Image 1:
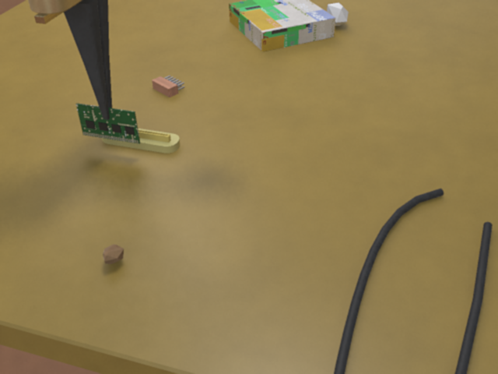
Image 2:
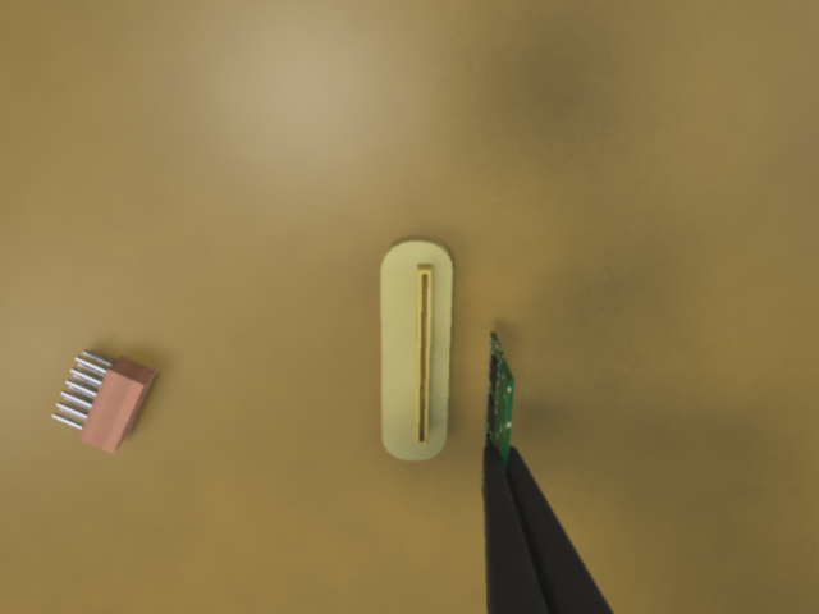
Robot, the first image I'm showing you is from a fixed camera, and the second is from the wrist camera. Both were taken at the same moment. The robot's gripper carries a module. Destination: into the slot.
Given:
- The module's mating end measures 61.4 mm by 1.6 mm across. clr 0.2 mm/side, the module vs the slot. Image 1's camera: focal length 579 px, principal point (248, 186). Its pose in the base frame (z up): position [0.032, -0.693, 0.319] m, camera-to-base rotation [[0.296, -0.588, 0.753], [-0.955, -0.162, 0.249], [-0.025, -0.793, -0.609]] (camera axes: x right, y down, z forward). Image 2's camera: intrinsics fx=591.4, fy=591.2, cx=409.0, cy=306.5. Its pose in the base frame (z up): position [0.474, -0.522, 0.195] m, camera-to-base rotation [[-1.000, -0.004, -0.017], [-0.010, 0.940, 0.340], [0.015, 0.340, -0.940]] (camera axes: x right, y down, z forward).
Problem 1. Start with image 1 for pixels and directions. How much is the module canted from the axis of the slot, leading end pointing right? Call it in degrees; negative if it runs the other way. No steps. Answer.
0.0
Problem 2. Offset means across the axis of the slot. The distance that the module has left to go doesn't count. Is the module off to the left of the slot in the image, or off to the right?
It's off to the left.
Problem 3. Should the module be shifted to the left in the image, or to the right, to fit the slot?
It should be shifted to the right.
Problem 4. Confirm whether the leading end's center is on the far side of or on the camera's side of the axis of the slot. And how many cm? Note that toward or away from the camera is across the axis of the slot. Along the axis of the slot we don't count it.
0.87 cm to the camera's side
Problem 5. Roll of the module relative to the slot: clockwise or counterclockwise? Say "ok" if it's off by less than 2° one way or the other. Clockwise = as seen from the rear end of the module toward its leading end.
ok
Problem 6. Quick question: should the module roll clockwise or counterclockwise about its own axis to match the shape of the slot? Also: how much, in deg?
0.0°
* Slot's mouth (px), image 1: (139, 130)
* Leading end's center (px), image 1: (111, 139)
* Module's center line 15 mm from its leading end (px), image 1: (108, 125)
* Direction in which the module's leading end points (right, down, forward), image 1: [0.02, 0.79, 0.61]
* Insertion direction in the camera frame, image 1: [0.02, 0.79, 0.61]
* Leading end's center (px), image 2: (487, 414)
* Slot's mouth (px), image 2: (423, 362)
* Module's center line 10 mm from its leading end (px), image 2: (491, 429)
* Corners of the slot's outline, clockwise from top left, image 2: (421, 275), (427, 275), (424, 440), (419, 440)
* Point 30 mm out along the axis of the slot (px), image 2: (427, 407)
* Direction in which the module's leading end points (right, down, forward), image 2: [-0.01, -0.34, 0.94]
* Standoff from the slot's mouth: 0.10 cm
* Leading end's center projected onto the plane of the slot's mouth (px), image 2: (487, 412)
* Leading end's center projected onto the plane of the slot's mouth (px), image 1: (111, 140)
